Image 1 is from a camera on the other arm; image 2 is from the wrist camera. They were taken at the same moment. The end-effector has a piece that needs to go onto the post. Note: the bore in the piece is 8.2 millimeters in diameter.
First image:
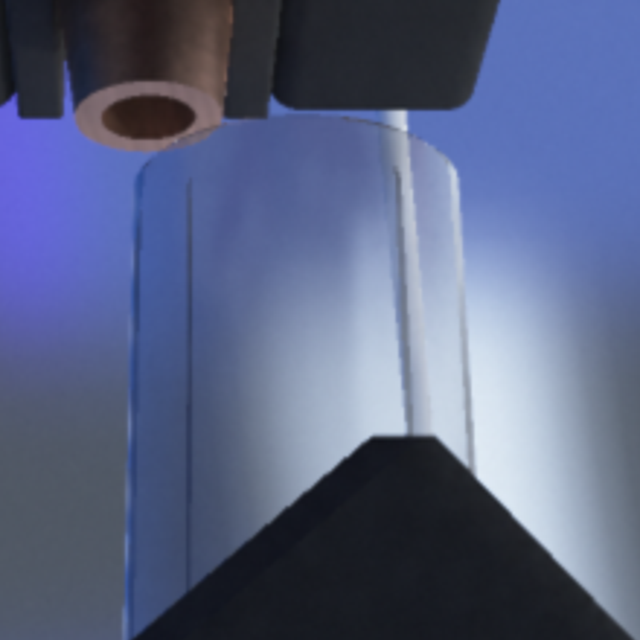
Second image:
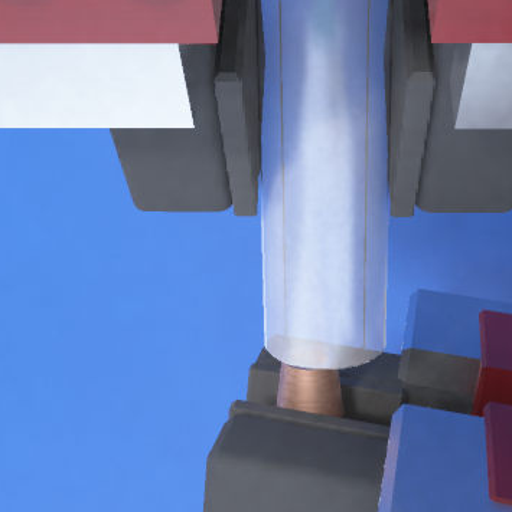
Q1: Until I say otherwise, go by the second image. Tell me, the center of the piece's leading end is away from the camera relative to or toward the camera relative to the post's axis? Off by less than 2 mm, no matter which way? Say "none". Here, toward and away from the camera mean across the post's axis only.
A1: toward
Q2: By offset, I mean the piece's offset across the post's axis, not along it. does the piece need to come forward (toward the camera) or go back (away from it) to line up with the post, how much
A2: back, 5.9 mm
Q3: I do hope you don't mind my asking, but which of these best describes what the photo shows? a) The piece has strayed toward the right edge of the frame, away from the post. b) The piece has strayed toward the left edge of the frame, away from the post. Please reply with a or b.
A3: a
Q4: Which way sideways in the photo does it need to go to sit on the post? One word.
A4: left
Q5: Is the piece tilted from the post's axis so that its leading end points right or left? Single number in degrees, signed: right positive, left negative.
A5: 0.3
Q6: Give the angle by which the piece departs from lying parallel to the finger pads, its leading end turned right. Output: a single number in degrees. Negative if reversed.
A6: 0.4
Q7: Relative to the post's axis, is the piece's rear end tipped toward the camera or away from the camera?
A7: away
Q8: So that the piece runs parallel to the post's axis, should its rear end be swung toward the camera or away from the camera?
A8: toward
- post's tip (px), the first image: [148, 118]
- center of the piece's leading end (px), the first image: [294, 186]
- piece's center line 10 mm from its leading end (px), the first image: [299, 433]
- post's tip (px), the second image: [309, 357]
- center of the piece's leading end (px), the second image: [325, 344]
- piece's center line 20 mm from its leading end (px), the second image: [324, 154]
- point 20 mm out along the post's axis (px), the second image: [308, 185]
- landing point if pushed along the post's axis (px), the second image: [324, 382]
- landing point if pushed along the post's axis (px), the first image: [288, 85]
